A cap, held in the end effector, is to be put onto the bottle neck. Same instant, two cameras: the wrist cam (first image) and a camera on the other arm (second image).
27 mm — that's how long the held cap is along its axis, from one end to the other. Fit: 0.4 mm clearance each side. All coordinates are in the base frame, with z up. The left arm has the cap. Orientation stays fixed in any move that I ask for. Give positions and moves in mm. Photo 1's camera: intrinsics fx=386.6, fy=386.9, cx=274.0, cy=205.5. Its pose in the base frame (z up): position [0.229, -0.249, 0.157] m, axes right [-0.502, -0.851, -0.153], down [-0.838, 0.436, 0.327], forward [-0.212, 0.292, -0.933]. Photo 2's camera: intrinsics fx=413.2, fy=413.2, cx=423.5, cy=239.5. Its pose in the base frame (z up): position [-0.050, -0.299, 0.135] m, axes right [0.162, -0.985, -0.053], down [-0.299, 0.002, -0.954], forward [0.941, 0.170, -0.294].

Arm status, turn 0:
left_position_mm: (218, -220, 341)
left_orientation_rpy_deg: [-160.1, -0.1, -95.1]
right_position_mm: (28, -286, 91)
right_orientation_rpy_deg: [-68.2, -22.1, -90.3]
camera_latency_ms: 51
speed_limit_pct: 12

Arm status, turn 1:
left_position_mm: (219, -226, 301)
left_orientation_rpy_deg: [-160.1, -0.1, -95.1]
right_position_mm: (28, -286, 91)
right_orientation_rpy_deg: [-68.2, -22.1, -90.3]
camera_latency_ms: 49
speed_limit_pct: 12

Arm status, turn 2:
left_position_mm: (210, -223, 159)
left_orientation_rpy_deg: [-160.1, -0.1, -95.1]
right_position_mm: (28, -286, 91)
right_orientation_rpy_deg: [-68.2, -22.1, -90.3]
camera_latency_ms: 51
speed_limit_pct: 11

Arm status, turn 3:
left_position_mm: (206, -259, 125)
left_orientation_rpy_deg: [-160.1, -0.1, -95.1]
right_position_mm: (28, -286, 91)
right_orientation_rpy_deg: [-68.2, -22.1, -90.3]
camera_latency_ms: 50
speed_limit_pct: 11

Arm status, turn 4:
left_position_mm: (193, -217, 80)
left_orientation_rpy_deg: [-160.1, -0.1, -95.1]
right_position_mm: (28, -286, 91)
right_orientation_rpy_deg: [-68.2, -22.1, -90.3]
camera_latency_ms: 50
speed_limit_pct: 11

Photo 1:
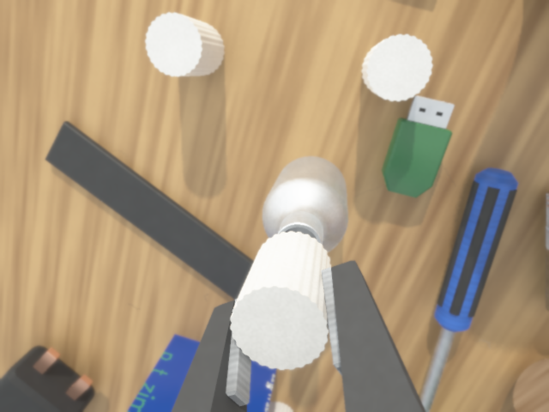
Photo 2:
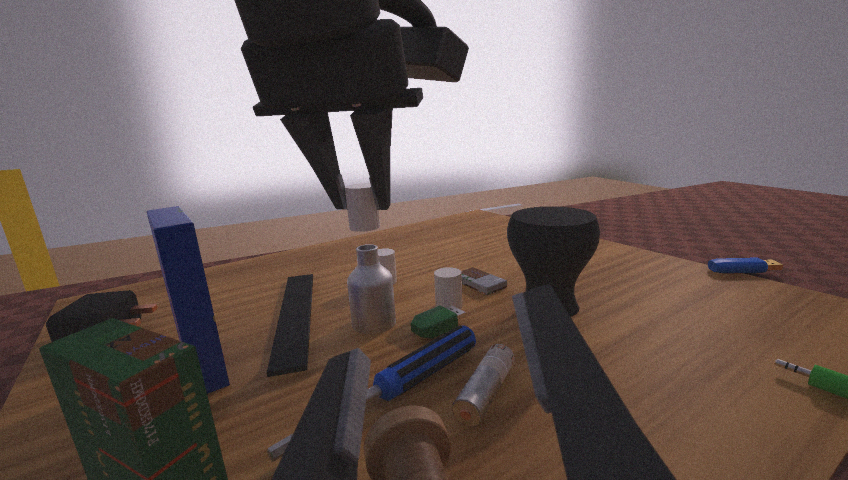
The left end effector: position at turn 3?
(206, -259, 125)
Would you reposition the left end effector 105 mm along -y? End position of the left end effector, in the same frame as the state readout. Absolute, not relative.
(193, -322, 80)
